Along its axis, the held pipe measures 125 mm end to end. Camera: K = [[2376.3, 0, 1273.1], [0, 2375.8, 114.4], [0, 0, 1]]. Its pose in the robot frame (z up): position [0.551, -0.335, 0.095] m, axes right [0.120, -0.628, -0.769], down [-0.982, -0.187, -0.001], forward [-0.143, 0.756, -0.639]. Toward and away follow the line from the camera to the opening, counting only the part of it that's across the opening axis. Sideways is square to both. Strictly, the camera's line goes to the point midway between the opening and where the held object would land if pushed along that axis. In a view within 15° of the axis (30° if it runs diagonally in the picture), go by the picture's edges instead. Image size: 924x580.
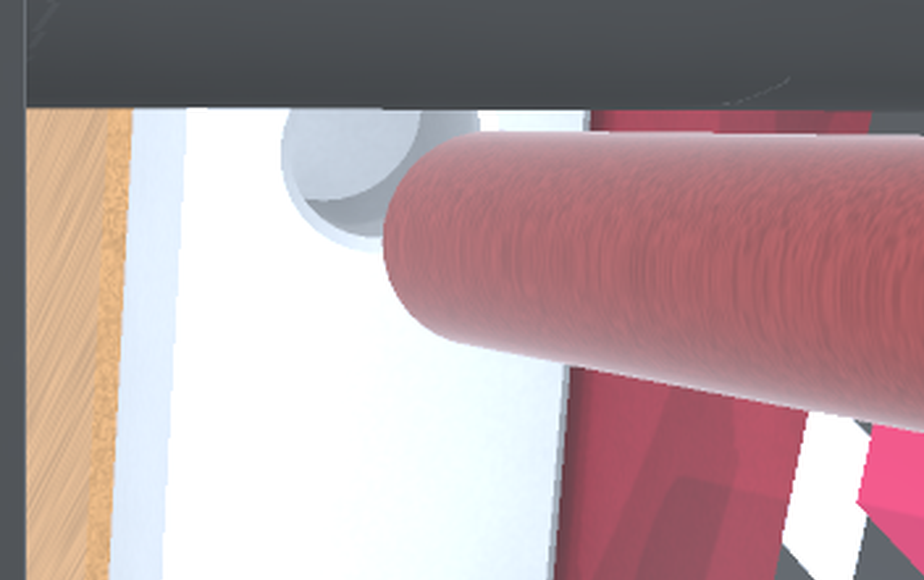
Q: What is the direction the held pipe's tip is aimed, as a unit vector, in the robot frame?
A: [-0.19, 0.98, 0.01]
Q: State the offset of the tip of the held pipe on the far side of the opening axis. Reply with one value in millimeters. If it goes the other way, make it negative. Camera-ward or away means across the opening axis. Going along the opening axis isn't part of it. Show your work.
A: Tip at [491, 238], opening at [392, 147]
Gap along the axis ≈ 34.6 mm
Pushed straight in, it lands at [340, 148]
Its miss has a component of 43.6 px closer to the camera
Scale that way ≈ 11.12 px/mm
Offset = 43.6 / 11.12 = 3.9 mm
Answer: -3.9
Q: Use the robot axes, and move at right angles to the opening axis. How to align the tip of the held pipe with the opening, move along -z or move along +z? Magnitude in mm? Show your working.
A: Move down in the image ≈ -2.3 mm, along [-0.86, 0.00, 0.51]
Move farther from the camera ≈ 3.9 mm, along [-0.51, 0.00, -0.86]
z: -2.3 × 0.51 + 3.9 × -0.86 = -4.5 mm
Answer: -z, 4.5 mm
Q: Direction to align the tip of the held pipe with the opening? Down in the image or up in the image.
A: up
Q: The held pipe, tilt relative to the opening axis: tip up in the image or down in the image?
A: down
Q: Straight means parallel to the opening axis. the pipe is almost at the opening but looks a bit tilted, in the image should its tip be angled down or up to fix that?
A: its tip should be angled up.
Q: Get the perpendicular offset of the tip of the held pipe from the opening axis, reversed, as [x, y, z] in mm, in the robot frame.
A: [0.0, 0.0, -4.6]
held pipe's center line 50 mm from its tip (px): [820, 271]
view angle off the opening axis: 22°
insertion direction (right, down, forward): [-0.63, -0.19, 0.76]
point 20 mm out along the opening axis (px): [478, 195]
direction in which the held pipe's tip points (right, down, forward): [-0.64, 0.00, 0.76]
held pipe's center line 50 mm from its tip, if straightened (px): [807, 427]
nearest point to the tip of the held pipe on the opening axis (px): [549, 236]
